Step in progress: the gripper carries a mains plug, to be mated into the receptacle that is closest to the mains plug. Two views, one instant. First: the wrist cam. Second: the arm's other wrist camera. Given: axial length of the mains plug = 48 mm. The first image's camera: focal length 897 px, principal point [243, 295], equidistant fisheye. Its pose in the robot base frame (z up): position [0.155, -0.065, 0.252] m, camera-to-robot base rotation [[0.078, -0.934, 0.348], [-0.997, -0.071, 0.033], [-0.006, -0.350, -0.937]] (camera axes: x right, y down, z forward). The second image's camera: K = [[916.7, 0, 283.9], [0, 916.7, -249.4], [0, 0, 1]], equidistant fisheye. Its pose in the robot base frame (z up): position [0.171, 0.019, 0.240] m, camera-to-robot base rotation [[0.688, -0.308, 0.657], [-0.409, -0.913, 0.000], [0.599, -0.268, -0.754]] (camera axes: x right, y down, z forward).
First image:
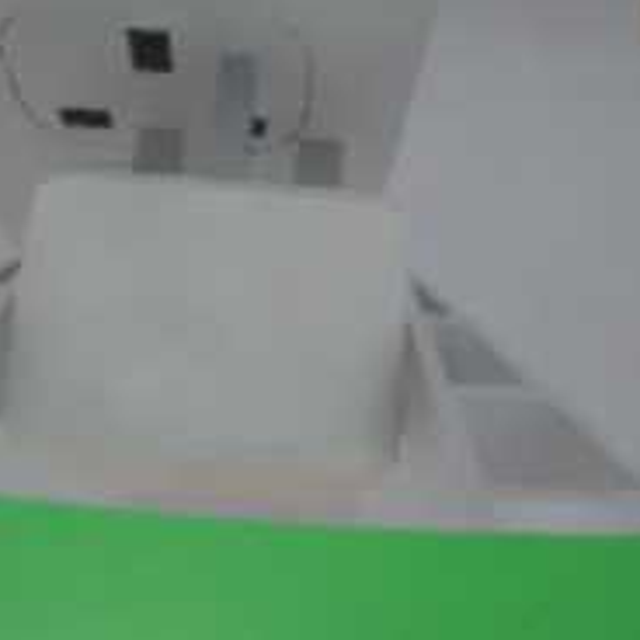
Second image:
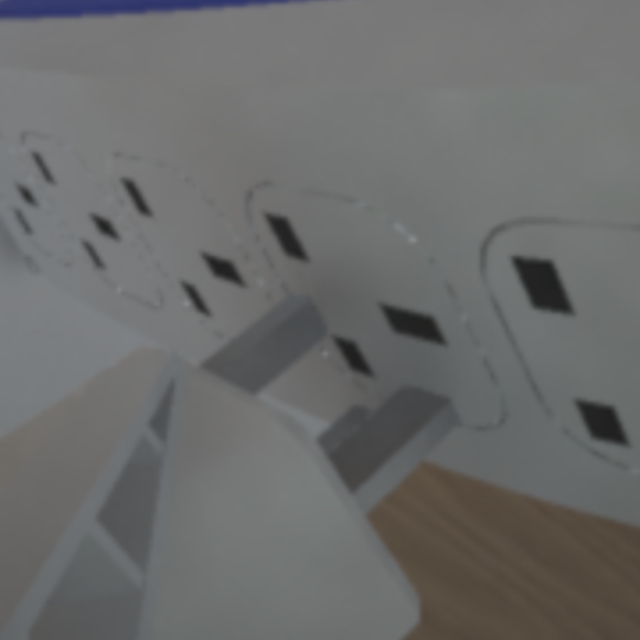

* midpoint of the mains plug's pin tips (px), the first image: [240, 103]
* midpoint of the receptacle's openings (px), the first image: [155, 84]
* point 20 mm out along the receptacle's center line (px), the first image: [136, 220]
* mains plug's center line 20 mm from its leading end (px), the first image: [224, 245]
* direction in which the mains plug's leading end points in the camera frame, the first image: [0.10, -0.94, 0.33]
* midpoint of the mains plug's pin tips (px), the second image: [392, 385]
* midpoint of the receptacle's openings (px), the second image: [369, 313]
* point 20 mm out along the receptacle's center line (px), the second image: [255, 417]
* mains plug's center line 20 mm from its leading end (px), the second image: [279, 486]
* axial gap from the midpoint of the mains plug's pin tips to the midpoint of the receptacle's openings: 2.4 mm
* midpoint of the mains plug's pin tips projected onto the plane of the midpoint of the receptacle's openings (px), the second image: [404, 374]
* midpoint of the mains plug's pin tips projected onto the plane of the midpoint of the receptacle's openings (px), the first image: [241, 88]
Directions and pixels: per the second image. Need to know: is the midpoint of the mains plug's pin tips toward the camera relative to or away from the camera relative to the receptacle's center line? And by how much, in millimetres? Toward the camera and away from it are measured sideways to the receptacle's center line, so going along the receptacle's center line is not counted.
7.2 mm away
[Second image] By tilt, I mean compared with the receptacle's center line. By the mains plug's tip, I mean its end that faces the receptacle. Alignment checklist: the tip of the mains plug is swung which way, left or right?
right
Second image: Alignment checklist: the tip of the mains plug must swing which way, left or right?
left
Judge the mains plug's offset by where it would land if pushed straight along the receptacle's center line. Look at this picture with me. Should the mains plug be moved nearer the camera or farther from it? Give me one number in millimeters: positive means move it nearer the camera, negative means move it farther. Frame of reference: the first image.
-1.5 mm
